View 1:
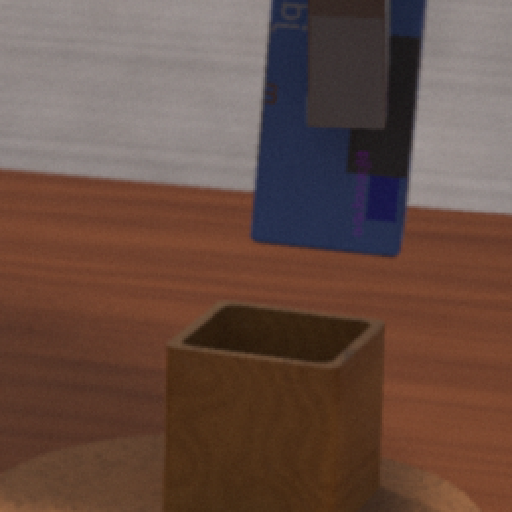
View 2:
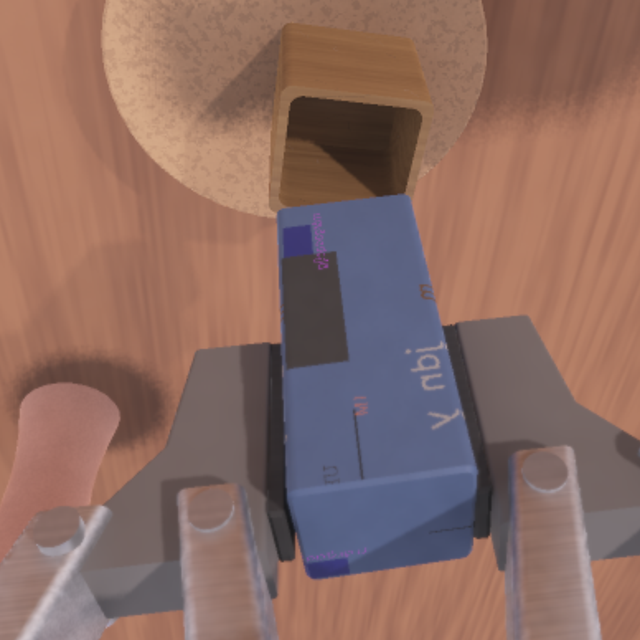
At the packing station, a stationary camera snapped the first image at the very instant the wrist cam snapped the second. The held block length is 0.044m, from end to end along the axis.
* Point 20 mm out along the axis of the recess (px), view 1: (281, 186)
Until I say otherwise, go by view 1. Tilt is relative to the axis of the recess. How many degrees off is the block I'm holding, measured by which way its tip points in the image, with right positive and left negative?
-3°
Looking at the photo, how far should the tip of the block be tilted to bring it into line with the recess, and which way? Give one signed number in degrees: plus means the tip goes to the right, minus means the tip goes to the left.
3°
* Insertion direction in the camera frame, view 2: [-0.10, -0.62, 0.78]
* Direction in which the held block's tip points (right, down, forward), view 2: [-0.13, -0.65, 0.75]
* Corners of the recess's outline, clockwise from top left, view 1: (177, 344), (227, 304), (374, 322), (329, 364)
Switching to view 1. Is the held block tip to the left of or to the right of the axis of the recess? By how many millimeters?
6 mm right
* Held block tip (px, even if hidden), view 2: (348, 248)
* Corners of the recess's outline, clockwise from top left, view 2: (291, 94), (424, 109), (399, 216), (277, 205)
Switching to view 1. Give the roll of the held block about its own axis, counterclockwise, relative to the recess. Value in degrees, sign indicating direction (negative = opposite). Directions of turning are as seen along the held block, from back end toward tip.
13
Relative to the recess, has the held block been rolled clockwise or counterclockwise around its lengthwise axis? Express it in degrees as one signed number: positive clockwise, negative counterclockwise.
-13
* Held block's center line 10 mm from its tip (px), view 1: (335, 159)
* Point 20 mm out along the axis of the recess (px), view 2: (357, 238)
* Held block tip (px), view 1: (328, 233)
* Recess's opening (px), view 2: (348, 159)
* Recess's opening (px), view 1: (277, 333)
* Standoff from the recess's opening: 14 mm
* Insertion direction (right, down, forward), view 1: [-0.01, 0.98, 0.22]
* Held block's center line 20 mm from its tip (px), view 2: (362, 352)
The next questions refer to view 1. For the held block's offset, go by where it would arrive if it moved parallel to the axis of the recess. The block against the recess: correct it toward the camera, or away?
away
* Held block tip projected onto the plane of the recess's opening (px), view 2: (342, 193)
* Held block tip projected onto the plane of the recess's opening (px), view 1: (324, 339)
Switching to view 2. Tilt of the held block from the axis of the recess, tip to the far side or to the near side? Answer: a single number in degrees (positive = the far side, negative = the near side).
-3
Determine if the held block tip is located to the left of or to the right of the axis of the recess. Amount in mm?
2 mm left
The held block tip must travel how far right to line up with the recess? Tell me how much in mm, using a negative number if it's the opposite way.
2
